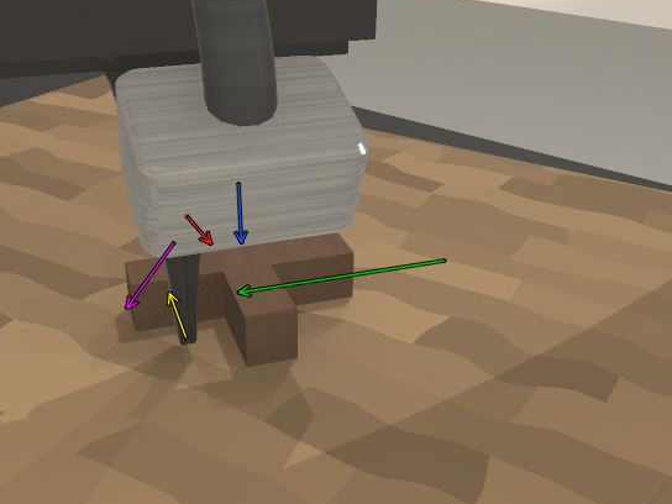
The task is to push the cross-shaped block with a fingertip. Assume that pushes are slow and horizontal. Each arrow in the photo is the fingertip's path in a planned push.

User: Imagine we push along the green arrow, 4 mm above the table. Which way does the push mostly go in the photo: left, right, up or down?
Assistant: left

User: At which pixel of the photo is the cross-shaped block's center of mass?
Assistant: (242, 279)

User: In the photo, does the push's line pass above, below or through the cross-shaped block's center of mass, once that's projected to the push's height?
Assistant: Through it

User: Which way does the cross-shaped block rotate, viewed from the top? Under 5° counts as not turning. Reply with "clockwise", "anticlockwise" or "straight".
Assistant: straight
